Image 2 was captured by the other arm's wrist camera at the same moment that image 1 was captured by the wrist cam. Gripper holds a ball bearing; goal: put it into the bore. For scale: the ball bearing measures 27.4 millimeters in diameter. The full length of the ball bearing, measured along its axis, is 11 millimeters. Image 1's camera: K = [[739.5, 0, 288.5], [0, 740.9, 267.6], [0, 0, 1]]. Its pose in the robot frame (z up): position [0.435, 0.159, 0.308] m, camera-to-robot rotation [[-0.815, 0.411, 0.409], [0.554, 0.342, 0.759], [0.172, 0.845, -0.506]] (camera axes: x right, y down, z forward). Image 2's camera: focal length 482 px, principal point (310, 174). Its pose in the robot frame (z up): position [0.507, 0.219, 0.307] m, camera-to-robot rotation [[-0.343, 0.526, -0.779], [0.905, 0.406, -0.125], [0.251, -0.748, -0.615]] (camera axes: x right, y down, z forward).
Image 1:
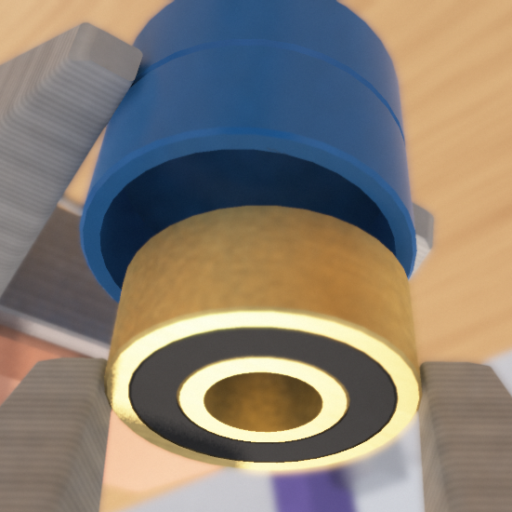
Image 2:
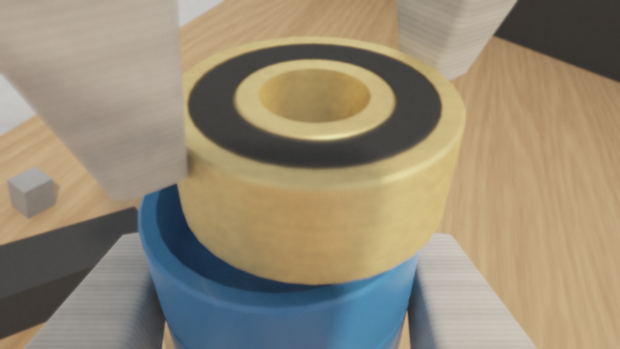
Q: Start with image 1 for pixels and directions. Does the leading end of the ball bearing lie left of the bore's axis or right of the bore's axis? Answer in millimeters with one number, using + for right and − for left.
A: 2
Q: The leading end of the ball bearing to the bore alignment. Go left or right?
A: Left
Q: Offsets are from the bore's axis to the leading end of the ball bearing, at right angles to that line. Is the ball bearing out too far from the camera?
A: Yes
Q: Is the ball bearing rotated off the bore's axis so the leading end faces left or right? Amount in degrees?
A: Left, 1°
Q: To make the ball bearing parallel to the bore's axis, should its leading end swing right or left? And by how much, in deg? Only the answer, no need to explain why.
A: Right, 1°
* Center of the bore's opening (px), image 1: (248, 261)
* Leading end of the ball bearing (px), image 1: (267, 306)
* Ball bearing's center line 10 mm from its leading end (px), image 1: (263, 398)
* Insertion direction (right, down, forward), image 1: [0.03, -0.77, 0.64]
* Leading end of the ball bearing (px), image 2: (313, 181)
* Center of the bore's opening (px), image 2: (283, 192)
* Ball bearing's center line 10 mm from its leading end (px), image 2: (314, 98)
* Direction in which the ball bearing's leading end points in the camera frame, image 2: [-0.01, 0.79, 0.62]
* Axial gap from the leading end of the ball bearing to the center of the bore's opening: 3 mm
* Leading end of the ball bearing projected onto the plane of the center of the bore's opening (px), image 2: (312, 201)
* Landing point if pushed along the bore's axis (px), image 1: (268, 282)
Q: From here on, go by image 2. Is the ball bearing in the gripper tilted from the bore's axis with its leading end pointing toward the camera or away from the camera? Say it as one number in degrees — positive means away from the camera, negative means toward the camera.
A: 0
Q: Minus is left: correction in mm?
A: -3 mm
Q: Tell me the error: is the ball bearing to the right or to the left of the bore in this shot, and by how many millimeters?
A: To the right, 3 millimeters
